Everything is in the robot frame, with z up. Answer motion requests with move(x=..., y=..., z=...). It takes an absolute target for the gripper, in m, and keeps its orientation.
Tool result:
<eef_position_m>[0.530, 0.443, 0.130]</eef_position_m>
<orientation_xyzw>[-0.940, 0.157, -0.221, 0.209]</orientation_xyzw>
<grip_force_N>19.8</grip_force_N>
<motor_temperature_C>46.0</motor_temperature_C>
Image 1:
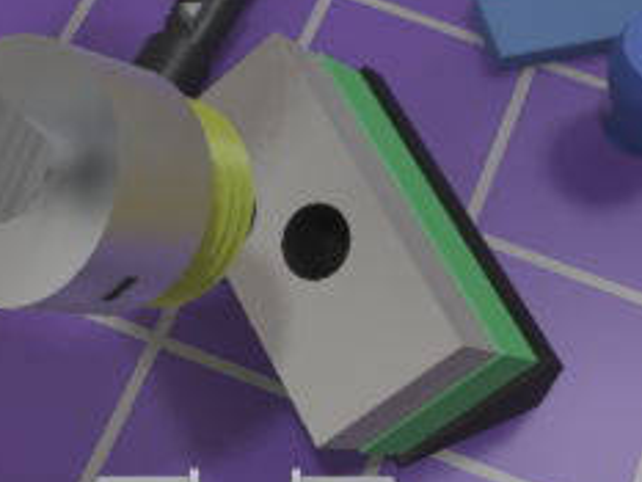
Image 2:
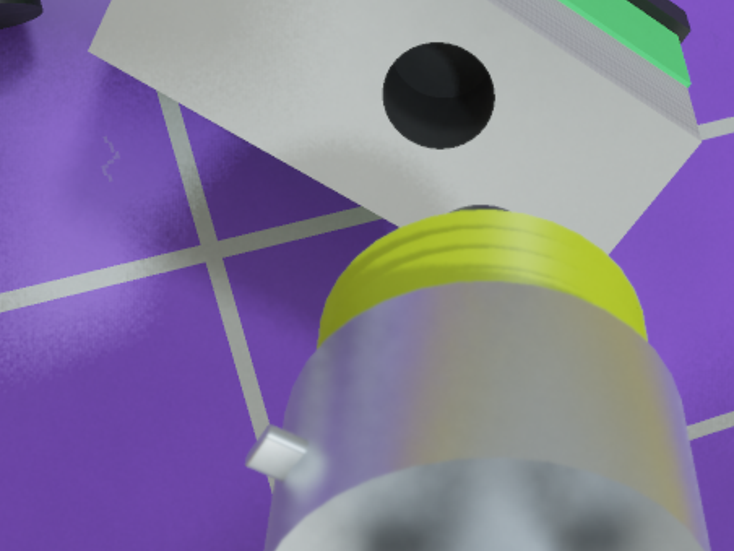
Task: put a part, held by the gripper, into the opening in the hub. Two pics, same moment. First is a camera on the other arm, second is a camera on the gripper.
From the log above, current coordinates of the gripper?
[0.530, 0.443, 0.130]

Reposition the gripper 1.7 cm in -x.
move(x=0.513, y=0.443, z=0.130)

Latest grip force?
19.8 N
